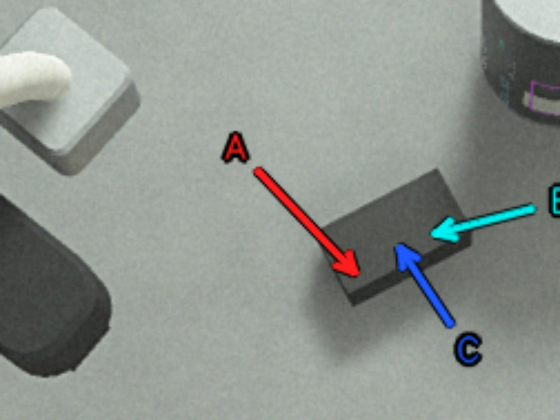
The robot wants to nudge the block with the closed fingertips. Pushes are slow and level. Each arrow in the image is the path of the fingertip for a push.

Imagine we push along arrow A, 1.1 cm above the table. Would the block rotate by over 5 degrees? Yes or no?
Yes
